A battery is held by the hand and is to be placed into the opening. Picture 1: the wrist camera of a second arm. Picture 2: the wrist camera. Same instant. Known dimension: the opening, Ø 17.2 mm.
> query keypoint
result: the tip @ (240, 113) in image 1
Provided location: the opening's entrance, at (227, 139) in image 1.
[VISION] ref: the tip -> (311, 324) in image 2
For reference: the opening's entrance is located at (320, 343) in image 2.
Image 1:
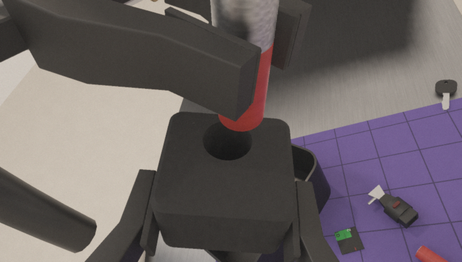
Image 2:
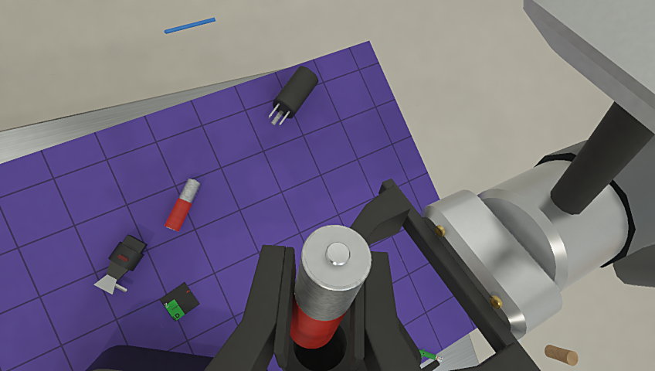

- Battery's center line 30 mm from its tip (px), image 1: (243, 33)
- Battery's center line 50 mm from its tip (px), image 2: (337, 255)
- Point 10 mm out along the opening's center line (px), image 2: (320, 335)
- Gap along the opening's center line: 12 mm
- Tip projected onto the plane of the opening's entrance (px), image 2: (311, 334)
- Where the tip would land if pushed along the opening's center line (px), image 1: (238, 137)
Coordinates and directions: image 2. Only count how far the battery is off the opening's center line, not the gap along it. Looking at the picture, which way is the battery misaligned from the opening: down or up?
Up
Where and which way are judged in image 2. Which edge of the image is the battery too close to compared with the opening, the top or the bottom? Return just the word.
top
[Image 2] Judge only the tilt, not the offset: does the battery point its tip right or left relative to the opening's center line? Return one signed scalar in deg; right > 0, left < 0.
-6
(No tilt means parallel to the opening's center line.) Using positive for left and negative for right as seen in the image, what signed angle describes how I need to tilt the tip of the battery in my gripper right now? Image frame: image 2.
-6°
